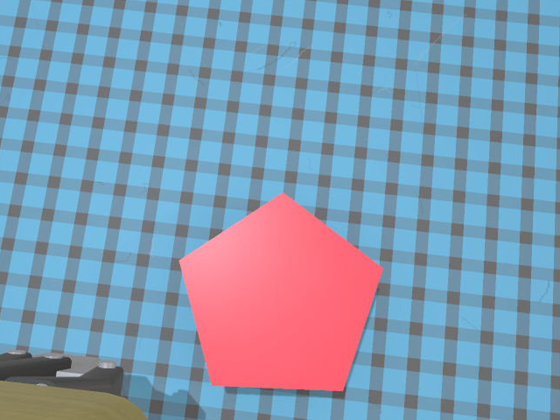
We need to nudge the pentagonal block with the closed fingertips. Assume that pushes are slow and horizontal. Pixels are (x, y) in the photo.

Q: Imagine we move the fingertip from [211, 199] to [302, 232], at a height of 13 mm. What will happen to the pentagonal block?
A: It slides, and turns clockwise by about 35° (seen from above).
